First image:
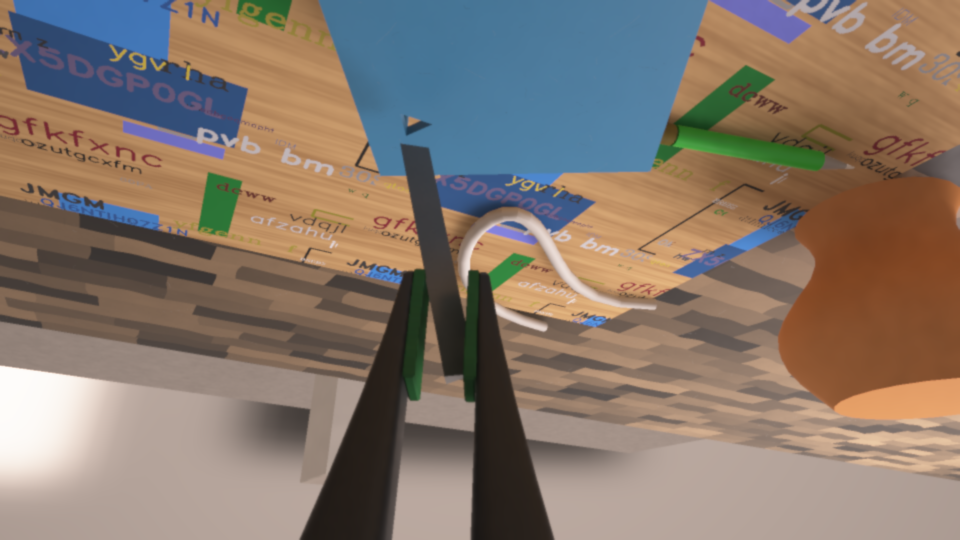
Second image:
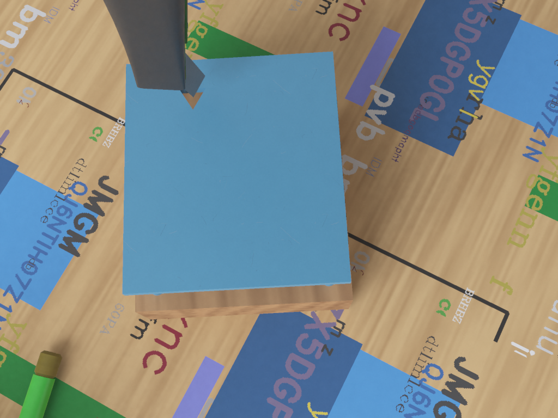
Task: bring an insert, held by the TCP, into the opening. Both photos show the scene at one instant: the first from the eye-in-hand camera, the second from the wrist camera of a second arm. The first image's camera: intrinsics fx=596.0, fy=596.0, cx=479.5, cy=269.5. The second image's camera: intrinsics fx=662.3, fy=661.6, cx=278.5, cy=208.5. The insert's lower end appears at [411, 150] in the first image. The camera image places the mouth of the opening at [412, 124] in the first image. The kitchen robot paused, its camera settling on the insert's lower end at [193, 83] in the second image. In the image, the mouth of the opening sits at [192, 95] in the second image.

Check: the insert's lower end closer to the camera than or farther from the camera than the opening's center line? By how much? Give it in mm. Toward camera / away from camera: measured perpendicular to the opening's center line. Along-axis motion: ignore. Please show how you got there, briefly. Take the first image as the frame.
The first image: tip at [411, 150], opening at [412, 124]
The second image: tip at [193, 83], opening at [192, 95]
Let g be the gap along the axis, d the offset away from the first image's camera, and s the offset to the right in the first image
s ≈ 0.1 mm
In the first image it looks 6.3 mm out along the axis: 0.77 g + 0.63 d = 6.3
In the second image it looks 1.5 mm across the axis (right is positive): -0.87 d - 0.49 s = 1.5
Solving: g = 9.6 mm, d = -1.8 mm
Final answer: Closer, 1.8 mm

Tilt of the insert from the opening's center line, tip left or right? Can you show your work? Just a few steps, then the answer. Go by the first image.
Tip at [411, 150]
50 mm back along its center line: [448, 340]
If it were straight, that would be at [394, 340]
The difference has a component of 54.1 px right
At about 4.64 px/mm, that's 54.1 / 4.64 = 11.7 mm
Its rear end leans asin(11.7 / 50) = 14° that way, so its tip points left
Final answer: Left

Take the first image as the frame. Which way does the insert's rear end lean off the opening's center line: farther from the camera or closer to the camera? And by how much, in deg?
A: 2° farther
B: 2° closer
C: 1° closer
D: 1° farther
A

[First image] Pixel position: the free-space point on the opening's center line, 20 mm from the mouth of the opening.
[407, 189]

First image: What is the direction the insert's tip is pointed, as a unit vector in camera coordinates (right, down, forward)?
[-0.21, -0.91, 0.37]

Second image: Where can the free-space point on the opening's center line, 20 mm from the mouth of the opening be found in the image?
[182, 66]

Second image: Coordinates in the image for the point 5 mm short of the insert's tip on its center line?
[189, 79]

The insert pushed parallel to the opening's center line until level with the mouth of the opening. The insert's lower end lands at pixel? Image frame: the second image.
[197, 96]

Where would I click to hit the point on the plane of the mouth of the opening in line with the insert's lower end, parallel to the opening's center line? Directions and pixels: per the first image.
[413, 120]
